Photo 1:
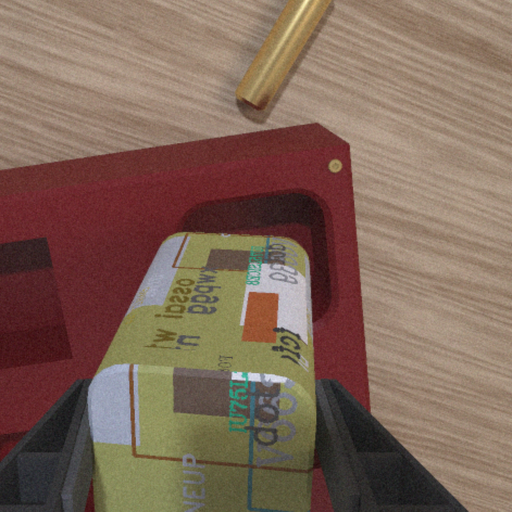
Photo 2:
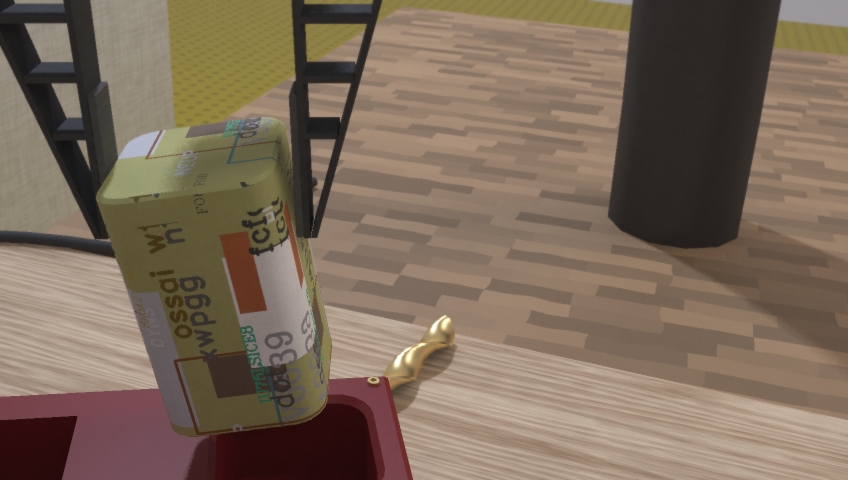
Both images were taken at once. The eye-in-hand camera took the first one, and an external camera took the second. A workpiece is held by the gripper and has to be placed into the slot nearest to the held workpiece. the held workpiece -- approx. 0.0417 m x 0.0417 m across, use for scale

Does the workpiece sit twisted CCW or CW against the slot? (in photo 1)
It sits twisted 8.2° CW.
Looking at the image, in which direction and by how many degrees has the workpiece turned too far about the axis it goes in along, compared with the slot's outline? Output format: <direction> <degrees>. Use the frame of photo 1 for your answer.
clockwise 8.2
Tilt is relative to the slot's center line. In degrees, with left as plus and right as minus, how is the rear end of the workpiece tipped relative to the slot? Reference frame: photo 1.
+11.0°
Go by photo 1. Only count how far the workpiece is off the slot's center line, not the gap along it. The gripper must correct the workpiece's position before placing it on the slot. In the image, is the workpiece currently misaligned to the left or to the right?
To the left
